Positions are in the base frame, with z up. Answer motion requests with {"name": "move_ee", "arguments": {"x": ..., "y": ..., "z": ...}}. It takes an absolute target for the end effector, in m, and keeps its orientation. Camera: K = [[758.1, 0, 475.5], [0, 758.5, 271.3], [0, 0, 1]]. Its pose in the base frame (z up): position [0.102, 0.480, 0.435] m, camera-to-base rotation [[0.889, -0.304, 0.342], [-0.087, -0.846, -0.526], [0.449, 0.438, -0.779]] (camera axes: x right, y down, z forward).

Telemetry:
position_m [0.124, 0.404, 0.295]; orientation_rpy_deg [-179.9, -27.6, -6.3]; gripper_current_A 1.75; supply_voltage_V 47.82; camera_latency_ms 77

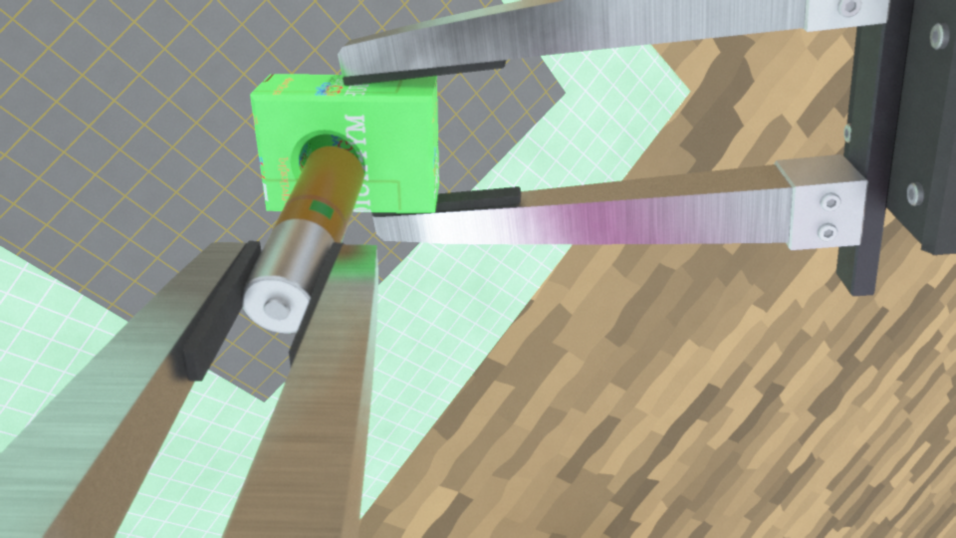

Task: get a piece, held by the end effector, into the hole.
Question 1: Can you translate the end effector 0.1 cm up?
{"name": "move_ee", "arguments": {"x": 0.124, "y": 0.404, "z": 0.296}}
